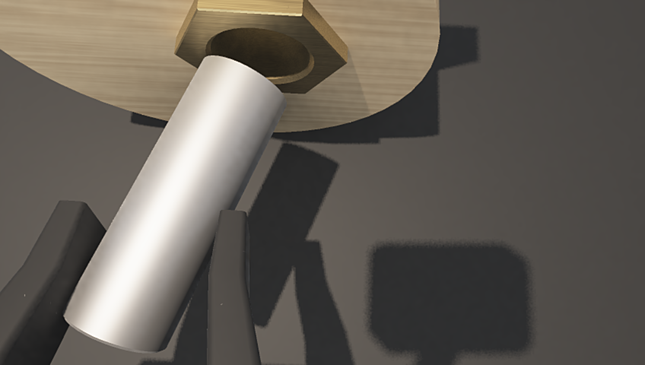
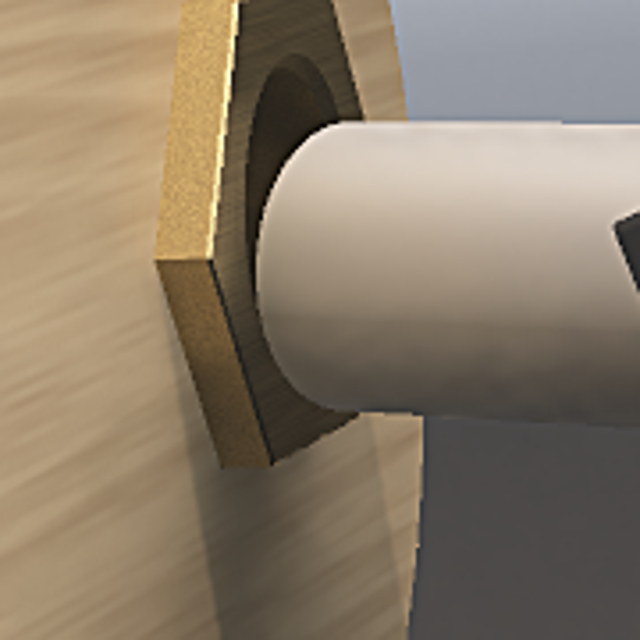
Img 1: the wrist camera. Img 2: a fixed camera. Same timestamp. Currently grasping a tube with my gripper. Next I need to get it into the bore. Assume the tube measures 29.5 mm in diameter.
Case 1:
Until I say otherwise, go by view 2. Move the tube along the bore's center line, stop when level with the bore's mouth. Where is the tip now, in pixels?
(288, 269)
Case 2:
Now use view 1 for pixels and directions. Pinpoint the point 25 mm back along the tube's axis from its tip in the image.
(209, 152)
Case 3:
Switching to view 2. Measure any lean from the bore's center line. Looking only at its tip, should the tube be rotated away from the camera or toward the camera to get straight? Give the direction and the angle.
Toward the camera, 20.8°
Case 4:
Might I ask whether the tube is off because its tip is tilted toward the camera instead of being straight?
No
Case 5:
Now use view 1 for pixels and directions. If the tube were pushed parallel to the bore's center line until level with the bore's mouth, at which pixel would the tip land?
(247, 65)
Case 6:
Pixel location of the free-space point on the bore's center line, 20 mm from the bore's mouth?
(255, 118)
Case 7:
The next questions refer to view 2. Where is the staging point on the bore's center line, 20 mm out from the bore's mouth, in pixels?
(481, 209)
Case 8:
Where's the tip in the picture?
(348, 267)
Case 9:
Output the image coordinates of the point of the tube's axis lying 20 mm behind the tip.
(499, 272)
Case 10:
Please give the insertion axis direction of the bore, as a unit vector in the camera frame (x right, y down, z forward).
[-0.92, -0.05, 0.38]
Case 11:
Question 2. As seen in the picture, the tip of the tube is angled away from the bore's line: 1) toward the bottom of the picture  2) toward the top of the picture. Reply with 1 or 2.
2
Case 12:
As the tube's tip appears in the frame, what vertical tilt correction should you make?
Tip tilted down
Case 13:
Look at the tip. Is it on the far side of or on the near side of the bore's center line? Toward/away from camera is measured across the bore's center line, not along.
near side
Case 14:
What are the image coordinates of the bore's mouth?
(301, 218)
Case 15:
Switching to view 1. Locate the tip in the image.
(245, 84)
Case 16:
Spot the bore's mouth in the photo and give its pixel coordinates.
(260, 59)
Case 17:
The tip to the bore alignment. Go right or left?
right
